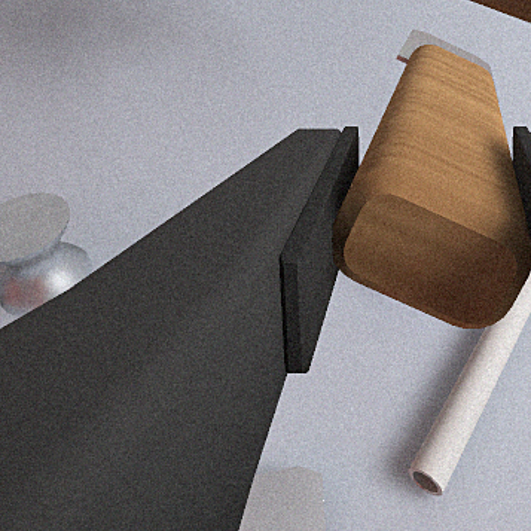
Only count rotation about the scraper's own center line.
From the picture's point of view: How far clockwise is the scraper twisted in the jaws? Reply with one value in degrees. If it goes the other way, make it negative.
+25

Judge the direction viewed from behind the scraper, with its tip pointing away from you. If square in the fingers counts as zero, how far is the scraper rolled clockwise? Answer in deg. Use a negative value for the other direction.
+25

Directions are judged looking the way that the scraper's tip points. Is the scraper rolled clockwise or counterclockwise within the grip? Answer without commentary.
clockwise

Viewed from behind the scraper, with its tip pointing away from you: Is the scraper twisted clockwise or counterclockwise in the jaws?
clockwise
